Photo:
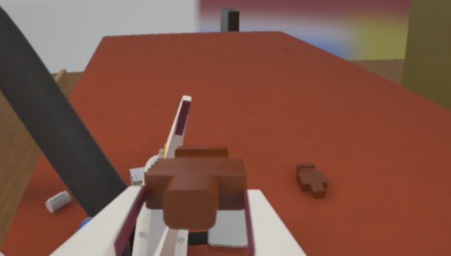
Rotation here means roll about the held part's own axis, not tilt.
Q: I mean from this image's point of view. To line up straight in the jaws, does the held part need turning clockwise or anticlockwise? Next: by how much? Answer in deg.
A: 1° clockwise

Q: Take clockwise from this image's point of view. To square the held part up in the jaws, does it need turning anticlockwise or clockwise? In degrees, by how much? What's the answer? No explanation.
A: 1° clockwise
